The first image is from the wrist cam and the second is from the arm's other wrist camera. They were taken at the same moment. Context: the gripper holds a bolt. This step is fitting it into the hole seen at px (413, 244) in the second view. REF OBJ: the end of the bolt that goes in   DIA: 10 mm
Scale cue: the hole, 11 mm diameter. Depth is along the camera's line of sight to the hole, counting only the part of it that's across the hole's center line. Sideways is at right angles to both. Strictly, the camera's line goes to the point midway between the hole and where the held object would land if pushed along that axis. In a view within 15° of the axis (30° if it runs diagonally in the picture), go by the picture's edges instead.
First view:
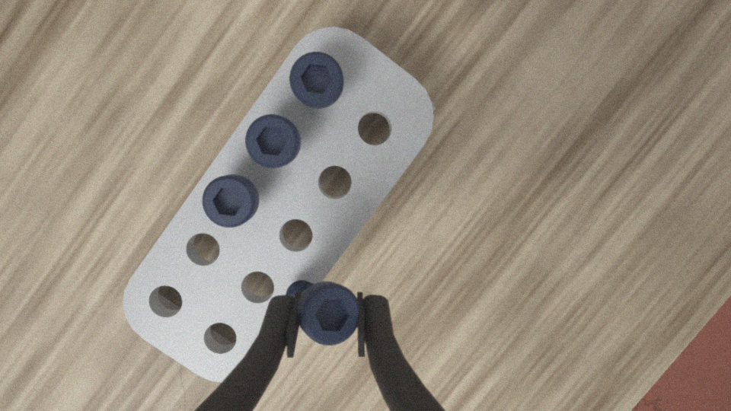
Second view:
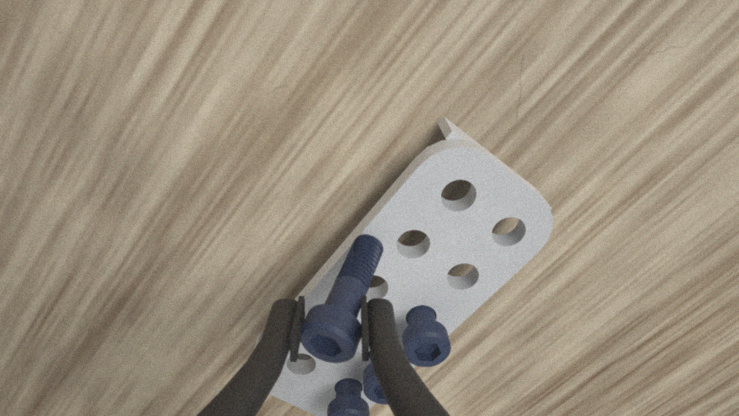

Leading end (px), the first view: (300, 294)
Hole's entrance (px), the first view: (257, 287)
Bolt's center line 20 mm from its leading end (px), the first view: (314, 303)
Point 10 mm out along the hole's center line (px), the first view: (251, 296)
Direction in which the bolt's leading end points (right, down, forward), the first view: [-0.34, 0.04, 0.94]
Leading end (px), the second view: (368, 245)
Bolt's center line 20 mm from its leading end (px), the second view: (349, 290)
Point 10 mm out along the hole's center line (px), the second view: (416, 262)
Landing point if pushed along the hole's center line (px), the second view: (368, 240)
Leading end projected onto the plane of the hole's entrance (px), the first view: (301, 291)
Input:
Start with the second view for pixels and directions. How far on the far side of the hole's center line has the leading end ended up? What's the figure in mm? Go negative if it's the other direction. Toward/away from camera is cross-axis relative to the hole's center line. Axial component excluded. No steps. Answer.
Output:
-3.7
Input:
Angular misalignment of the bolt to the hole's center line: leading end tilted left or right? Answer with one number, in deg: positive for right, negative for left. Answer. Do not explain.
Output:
19
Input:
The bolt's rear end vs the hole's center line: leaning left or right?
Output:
Left
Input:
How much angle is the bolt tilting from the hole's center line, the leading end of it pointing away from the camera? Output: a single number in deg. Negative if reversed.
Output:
-7
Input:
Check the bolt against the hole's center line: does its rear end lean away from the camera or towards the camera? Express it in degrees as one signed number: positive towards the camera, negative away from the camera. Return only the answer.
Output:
-7
